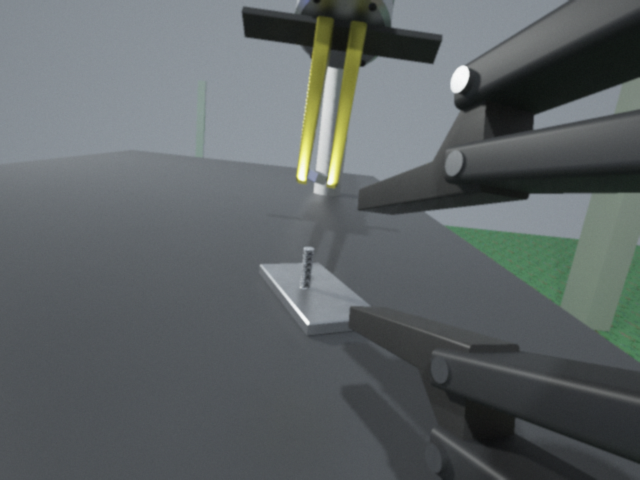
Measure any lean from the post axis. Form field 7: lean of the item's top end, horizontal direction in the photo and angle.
Right, 15°
